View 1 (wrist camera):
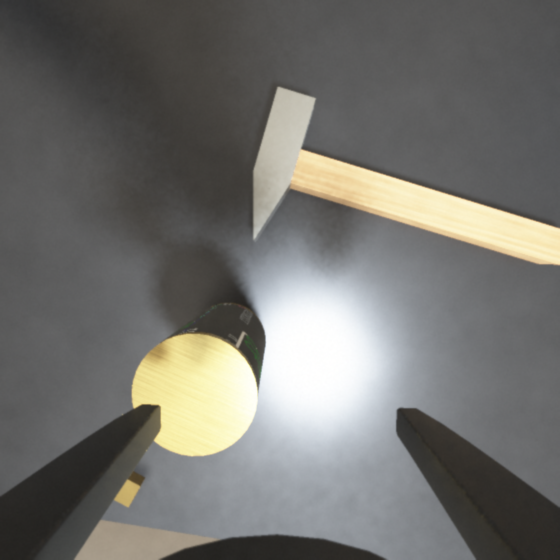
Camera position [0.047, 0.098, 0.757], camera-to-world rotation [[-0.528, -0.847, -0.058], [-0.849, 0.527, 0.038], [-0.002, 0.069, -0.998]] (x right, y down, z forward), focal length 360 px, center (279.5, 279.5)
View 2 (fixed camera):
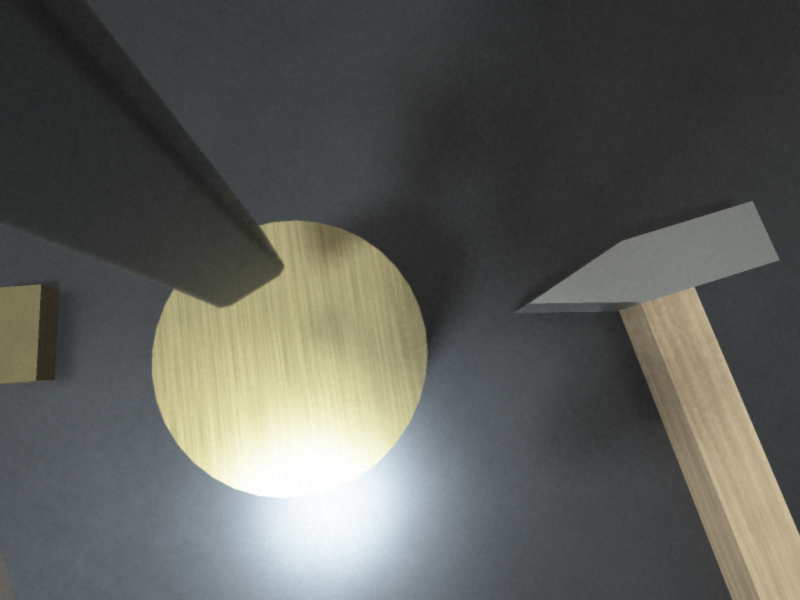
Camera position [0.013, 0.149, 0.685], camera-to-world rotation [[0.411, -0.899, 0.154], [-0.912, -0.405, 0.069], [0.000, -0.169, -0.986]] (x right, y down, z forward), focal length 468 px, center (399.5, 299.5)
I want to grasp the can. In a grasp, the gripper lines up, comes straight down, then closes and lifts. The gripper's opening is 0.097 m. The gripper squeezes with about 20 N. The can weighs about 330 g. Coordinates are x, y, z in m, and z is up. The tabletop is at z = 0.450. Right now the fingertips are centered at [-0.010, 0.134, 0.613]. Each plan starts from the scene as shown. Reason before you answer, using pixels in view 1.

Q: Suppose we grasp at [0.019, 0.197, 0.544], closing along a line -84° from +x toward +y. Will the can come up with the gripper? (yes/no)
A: Open fingertips: [104, 429] and [229, 332]
Their height above the table: 0.094 m
Way in: a finger hits the can at [227, 350].
Answer: no

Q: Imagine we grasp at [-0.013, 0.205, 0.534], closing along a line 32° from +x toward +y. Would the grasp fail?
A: Open fingertips: [117, 391] and [255, 455]
Their height above the table: 0.084 m
Way in: clear.
The fingers overlap it by 0.038 m from their tips.
They meet a corner or a slope.
That's too steep for friction to hold.
Answer: Yes
